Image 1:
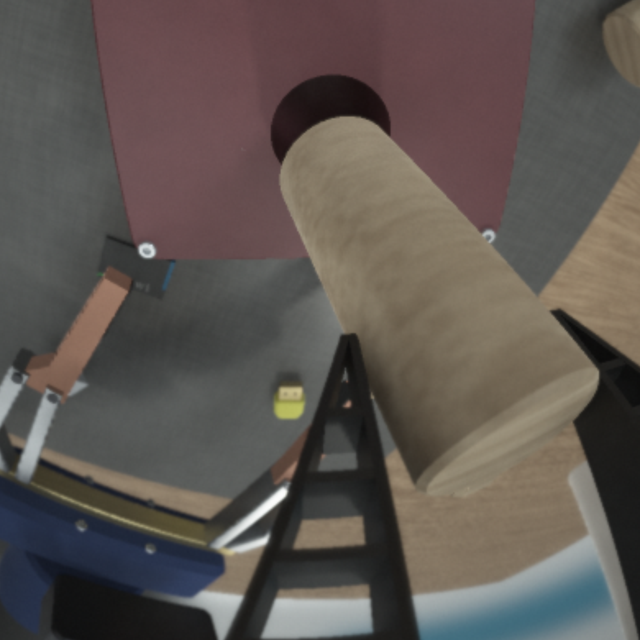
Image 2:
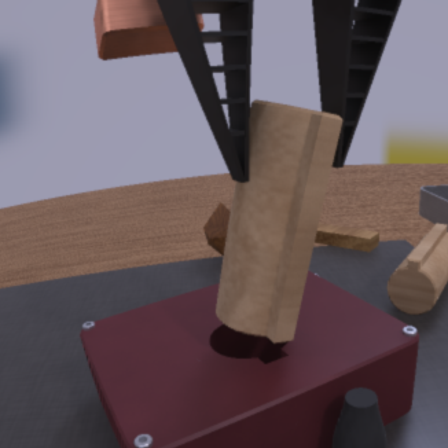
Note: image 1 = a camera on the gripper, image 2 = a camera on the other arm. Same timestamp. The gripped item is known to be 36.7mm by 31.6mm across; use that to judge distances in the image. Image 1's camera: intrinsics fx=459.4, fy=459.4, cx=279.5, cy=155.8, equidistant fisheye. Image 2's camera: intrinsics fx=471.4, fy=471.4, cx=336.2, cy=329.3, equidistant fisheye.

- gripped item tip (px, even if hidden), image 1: (337, 170)
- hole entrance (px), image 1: (331, 133)
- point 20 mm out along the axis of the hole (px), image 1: (340, 165)
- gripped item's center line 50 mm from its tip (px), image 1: (428, 306)
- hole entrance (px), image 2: (249, 336)
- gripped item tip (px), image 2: (255, 318)
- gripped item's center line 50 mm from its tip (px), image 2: (279, 192)
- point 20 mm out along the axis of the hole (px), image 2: (245, 291)
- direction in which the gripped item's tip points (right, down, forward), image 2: [-0.23, 0.88, 0.42]
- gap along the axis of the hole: 10.6 mm
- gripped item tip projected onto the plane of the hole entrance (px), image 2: (257, 341)
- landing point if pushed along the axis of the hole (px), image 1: (332, 153)
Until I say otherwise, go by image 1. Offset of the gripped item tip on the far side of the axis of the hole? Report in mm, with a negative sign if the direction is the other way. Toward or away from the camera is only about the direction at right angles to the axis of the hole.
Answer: 5.9
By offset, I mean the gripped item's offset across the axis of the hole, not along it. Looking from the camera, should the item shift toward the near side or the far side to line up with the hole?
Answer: Near side
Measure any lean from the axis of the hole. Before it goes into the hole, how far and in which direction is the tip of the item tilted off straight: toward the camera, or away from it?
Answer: 8° toward the camera
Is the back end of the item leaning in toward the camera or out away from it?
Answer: away
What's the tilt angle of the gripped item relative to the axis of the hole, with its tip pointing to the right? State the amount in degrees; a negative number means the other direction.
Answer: -12
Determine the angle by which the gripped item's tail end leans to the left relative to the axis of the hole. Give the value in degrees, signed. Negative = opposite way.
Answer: -12
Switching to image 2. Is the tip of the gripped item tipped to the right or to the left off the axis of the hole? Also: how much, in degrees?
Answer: left, 14°
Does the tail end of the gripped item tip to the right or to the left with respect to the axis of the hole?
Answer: right
